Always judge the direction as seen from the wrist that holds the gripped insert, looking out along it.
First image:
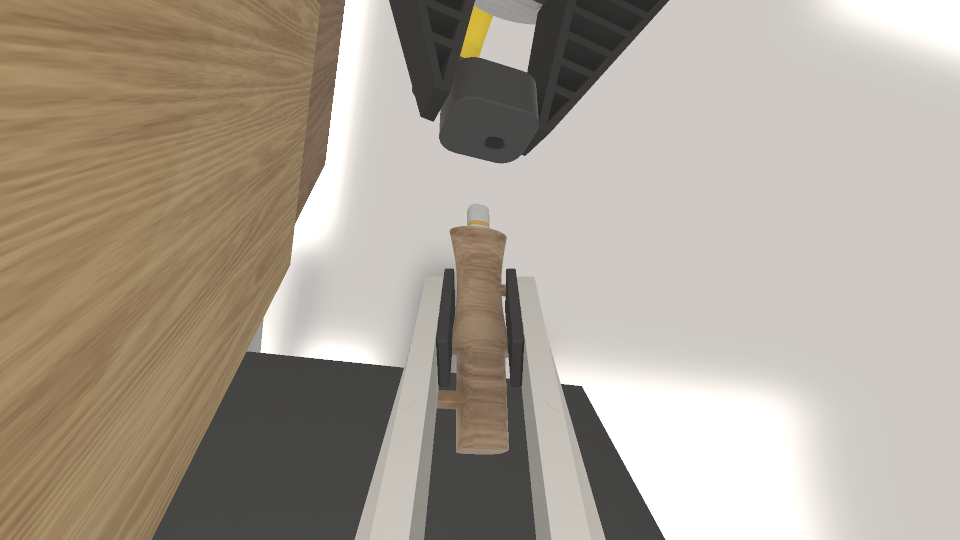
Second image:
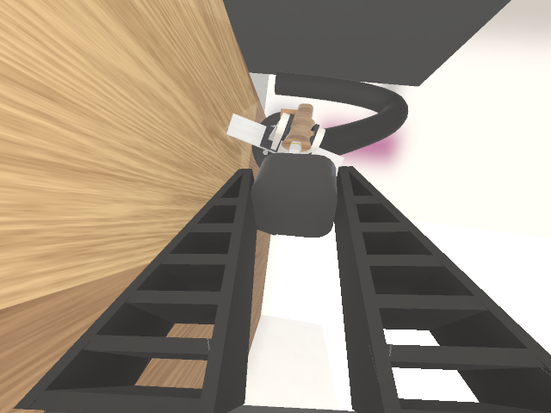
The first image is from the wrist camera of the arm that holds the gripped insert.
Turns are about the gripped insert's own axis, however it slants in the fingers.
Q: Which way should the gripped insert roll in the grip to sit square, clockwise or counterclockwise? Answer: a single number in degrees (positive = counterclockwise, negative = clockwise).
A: +18
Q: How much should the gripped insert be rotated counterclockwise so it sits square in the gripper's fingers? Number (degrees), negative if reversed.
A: +18
